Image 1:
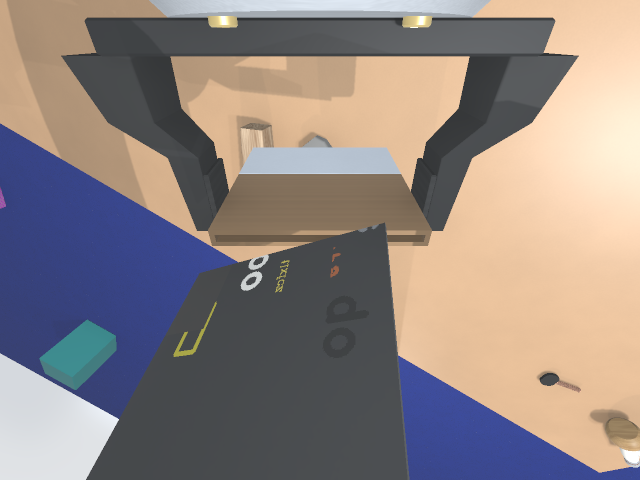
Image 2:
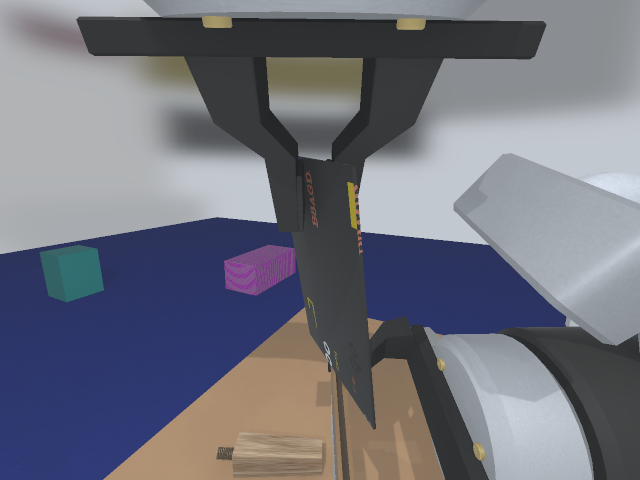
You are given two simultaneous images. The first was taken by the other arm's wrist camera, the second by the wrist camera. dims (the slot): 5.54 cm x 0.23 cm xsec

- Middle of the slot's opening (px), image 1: [319, 238]
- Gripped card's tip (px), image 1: [280, 251]
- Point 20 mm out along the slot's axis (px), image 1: [319, 295]
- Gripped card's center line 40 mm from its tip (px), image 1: [226, 435]
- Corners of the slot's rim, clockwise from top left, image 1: [214, 235], [425, 235], [423, 241], [216, 241]
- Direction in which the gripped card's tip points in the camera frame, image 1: [0.11, -0.67, 0.73]
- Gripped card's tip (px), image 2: [336, 372]
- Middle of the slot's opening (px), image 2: [340, 402]
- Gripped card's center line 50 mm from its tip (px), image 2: [321, 265]
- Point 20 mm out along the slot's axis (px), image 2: [341, 369]
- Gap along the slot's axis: 4.5 mm
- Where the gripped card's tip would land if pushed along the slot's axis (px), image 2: [336, 379]
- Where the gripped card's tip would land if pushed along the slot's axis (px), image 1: [282, 241]

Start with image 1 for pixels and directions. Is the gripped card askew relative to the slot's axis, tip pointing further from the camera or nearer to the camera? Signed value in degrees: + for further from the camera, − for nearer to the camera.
-7

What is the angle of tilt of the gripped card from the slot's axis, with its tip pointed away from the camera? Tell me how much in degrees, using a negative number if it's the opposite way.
-7

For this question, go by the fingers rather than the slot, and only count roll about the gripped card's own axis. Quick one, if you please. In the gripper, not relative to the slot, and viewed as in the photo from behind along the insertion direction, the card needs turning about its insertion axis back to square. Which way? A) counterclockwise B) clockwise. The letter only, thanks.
B

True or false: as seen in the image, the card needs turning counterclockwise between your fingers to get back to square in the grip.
False

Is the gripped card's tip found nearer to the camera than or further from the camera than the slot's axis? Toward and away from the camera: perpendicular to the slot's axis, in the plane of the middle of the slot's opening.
Further

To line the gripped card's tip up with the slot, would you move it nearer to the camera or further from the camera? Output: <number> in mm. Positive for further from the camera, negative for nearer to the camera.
-2.0

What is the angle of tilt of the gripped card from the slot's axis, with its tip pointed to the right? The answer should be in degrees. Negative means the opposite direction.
6

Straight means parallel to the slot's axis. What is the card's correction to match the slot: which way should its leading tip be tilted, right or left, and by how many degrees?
Left, 6 degrees

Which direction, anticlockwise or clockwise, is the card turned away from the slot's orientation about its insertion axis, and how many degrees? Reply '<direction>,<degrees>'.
anticlockwise,25

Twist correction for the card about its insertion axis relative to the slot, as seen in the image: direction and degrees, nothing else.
clockwise 25°

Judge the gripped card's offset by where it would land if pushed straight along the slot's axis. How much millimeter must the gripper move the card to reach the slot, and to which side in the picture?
9.7 mm to the right

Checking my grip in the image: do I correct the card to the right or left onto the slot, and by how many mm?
Right, 9.7 mm
